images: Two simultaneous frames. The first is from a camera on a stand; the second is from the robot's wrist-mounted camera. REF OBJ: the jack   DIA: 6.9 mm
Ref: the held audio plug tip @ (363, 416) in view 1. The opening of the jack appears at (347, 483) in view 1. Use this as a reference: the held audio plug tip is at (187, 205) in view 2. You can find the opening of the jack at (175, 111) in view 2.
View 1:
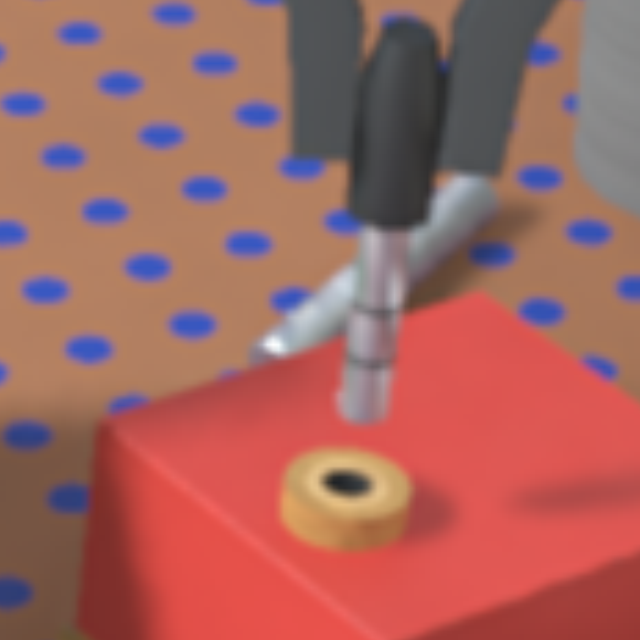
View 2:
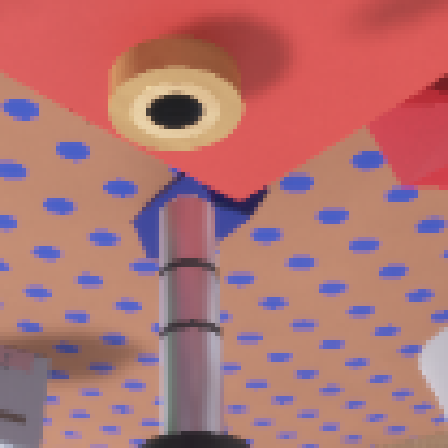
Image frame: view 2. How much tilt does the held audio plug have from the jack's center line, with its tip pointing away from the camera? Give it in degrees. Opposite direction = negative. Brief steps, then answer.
If it were straight, the held audio plug would be seen about 56° from end-on
It's seen about 56° from end-on
Its rear end leans 56 - 56 = 0°
Final answer: 0
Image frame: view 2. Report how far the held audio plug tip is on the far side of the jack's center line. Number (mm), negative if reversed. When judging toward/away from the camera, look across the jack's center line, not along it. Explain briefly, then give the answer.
View 2: tip at (187, 205), jack at (175, 111)
View 1: tip at (363, 416), jack at (347, 483)
Let g be the gap along the axis, d the offset away from view 2's camera, and s the offset to the right in view 2
s ≈ 1.0 mm
In view 2 it looks 11.0 mm out along the axis: 0.78 g + 0.63 d = 11.0
In view 1 it looks 8.5 mm out along the axis: 0.84 g - 0.54 d - 0.02 s = 8.5
Solving: g = 11.9 mm, d = 2.7 mm
Final answer: 2.7
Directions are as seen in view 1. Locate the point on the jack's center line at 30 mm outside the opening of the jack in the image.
(373, 280)
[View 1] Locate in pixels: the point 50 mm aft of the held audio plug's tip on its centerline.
(405, 68)
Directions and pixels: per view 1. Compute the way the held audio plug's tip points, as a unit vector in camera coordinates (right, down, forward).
[-0.11, 0.90, 0.41]
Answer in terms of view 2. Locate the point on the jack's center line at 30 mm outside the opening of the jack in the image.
(181, 334)
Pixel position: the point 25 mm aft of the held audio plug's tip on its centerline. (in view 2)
(192, 405)
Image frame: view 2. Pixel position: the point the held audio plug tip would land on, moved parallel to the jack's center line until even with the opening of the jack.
(184, 125)
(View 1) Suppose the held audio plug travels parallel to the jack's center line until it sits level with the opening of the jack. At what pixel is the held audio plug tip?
(353, 496)
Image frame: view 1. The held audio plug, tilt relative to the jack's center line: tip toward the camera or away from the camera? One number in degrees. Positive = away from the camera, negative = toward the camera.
0
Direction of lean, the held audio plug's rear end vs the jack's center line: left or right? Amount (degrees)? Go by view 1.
0 degrees
